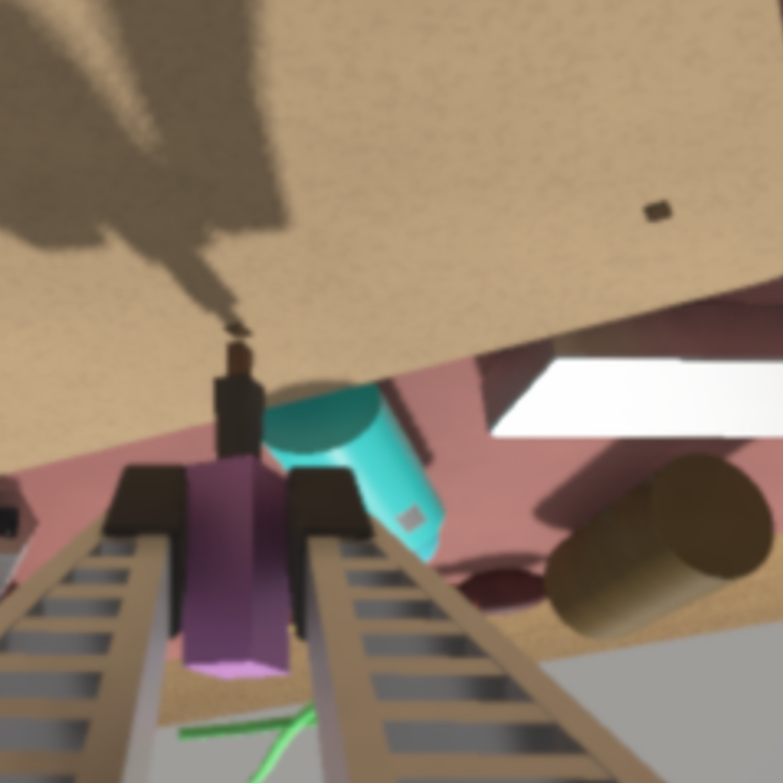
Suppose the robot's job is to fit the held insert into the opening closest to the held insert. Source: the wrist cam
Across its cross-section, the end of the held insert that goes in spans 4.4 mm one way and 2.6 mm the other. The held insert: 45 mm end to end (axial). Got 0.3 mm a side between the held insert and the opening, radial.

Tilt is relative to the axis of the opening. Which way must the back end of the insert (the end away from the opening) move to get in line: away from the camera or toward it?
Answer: Toward it

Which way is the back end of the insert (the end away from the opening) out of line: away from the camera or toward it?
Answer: Away from the camera

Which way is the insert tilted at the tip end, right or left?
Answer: Right
